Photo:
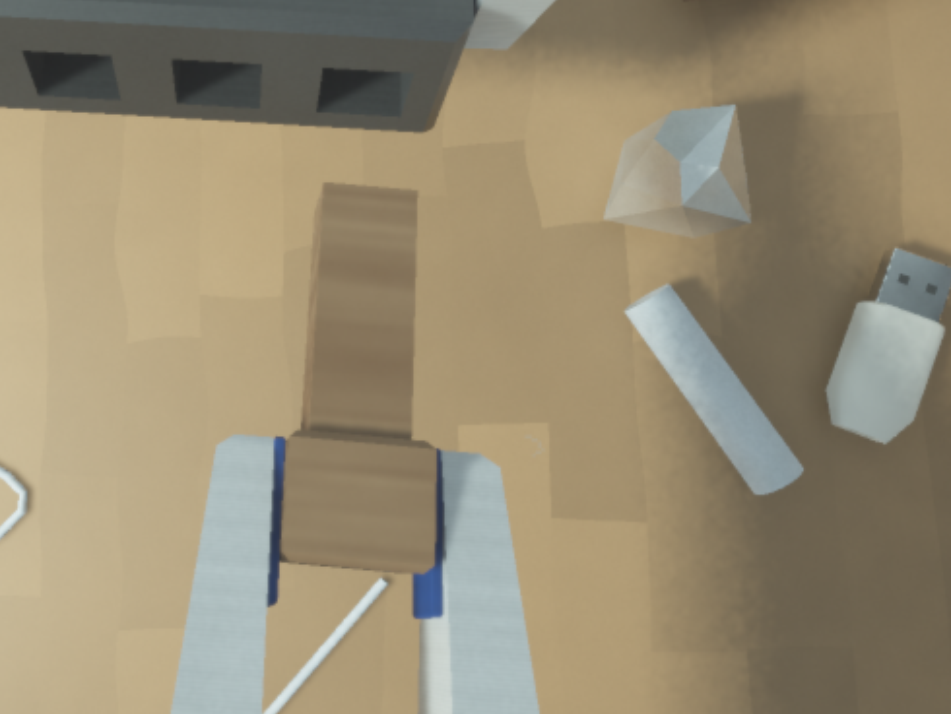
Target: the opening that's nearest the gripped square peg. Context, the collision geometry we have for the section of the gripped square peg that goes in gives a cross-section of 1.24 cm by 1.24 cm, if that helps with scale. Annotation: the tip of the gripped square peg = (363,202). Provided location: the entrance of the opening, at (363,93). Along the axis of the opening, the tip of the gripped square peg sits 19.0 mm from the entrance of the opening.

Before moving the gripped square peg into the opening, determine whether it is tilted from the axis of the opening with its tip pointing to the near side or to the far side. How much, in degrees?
Near side, 3.3 degrees

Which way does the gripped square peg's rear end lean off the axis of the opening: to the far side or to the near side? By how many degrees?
Far side, 3.3 degrees

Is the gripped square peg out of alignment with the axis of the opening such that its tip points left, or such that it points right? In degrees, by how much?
Right, 1.2 degrees

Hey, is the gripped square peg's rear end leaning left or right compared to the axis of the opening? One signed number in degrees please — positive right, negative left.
-1.2

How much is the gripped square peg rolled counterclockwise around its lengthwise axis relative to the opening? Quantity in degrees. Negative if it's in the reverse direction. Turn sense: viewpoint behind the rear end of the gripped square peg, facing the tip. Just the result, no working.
-2.0

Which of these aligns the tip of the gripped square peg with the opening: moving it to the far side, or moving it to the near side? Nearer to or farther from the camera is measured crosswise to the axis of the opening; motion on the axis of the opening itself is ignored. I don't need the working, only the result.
Far side

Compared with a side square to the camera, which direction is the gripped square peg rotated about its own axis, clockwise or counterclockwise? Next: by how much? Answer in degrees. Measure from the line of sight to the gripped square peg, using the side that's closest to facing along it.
Clockwise, 7.5 degrees

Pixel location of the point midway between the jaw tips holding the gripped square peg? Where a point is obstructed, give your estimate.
(351,450)

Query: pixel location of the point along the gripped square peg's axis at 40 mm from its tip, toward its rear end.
(350,503)

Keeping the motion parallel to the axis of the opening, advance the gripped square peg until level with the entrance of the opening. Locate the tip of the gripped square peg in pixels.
(366,82)

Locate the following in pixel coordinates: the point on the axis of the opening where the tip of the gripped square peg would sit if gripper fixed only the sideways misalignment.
(360,211)

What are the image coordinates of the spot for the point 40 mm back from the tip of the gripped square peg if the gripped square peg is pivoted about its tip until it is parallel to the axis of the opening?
(357,502)
